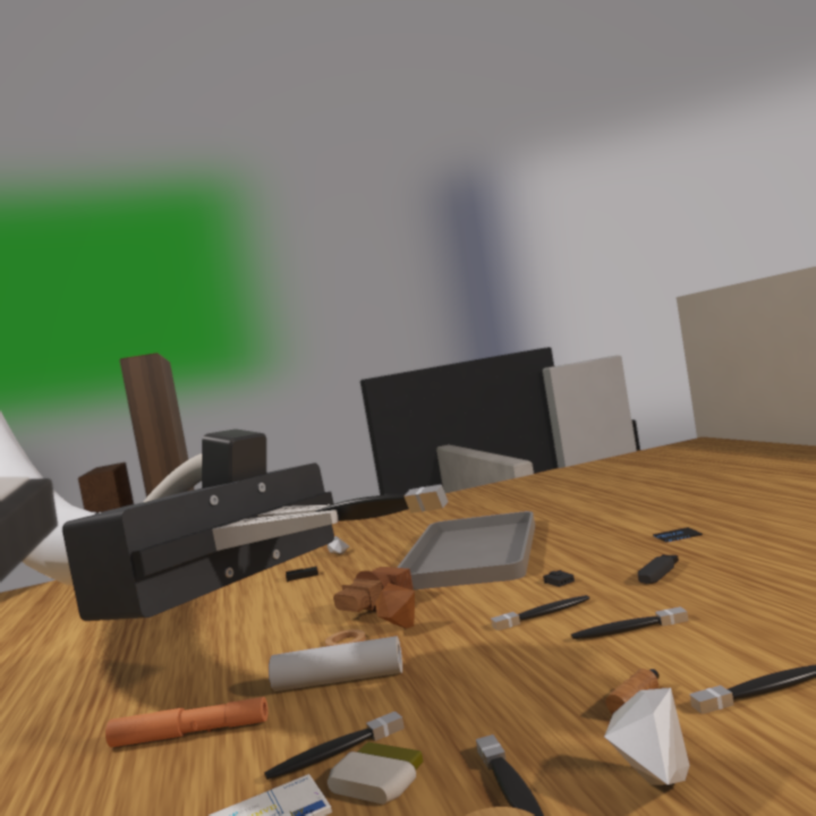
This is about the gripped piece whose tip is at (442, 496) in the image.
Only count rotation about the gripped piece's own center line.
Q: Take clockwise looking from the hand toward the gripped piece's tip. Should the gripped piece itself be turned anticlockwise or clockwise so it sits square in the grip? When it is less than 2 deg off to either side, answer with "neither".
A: anticlockwise

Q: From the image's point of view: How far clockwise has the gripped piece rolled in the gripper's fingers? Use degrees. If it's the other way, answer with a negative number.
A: -17

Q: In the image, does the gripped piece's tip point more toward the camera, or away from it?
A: toward

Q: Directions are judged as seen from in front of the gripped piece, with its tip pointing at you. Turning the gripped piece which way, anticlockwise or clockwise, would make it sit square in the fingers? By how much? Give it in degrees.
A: 17 deg clockwise
